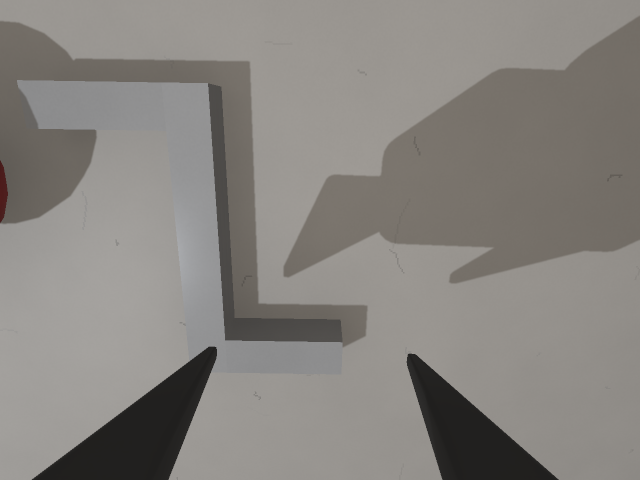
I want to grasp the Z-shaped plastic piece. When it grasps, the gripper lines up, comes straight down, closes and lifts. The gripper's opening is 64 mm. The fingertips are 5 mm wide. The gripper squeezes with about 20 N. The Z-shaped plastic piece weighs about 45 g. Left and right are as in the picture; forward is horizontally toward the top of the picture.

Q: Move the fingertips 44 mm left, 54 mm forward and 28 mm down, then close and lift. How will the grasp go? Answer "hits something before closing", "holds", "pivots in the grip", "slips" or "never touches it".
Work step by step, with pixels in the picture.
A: Open fingertips: (102, 177) and (280, 184)
Their height above the table: 8 mm
Way in: clear.
The fingers overlap it by 10 mm from their tips.
Width at the pads: 14 mm
Once gripped, the pads press on it head-on.
Weight: about 45 g
Center of mass: (205, 237), 21 mm horizontally from the middle of where it's gripped
The pads can hold that.
Answer: holds
